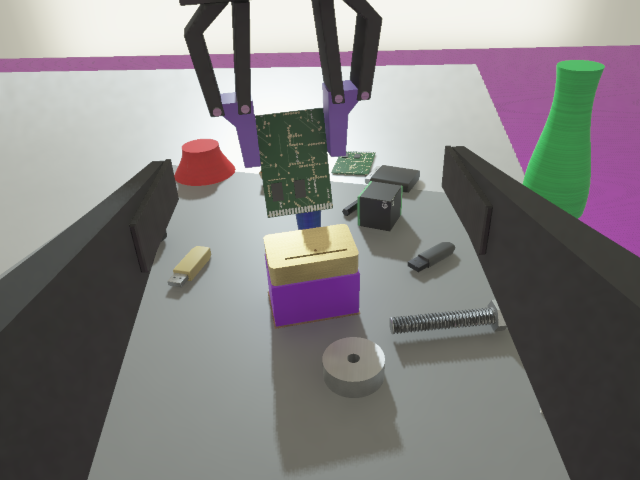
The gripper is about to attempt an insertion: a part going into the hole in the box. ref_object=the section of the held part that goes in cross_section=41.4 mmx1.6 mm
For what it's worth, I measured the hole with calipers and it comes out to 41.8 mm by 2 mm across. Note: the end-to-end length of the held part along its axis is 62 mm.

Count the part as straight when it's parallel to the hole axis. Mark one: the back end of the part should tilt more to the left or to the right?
right
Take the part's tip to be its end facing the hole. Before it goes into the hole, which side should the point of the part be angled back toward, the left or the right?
It should be angled back toward the left.
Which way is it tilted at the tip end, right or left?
right
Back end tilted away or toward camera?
away
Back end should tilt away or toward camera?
toward
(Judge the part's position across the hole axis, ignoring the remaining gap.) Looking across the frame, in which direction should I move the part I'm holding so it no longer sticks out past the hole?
To the right.
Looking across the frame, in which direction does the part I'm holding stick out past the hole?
To the left.
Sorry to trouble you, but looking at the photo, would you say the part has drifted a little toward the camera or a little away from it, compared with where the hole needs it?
away
